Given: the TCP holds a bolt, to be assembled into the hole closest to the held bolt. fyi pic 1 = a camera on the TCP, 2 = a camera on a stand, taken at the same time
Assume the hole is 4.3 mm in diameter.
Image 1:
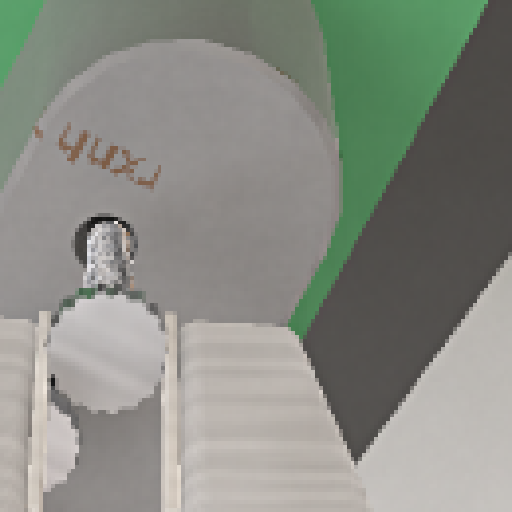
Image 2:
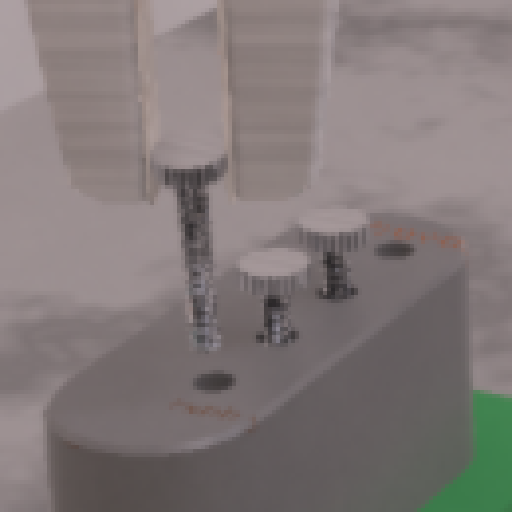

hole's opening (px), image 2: (214, 382)
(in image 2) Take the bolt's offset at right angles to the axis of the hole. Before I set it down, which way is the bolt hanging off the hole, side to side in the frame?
Left
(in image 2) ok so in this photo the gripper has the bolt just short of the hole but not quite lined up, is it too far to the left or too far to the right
too far to the left
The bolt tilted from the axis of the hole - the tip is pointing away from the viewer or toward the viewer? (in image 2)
away
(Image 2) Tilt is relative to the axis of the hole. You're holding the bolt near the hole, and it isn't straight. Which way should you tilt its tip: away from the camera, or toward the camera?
toward
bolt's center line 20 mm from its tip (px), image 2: (188, 159)
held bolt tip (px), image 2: (204, 344)
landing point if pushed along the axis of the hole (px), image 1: (110, 208)
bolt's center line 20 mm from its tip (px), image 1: (107, 347)
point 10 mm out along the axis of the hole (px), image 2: (209, 285)
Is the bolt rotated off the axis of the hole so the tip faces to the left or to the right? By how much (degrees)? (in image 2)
right, 1°
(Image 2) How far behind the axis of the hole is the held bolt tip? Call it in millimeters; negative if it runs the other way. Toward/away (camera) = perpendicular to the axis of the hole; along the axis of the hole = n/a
-2.5
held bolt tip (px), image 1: (109, 242)
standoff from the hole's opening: 5.1 mm
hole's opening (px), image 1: (105, 244)
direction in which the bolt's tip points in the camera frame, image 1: [-0.01, -0.08, 1.00]
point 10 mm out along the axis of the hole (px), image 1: (102, 314)
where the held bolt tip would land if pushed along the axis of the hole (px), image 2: (207, 393)
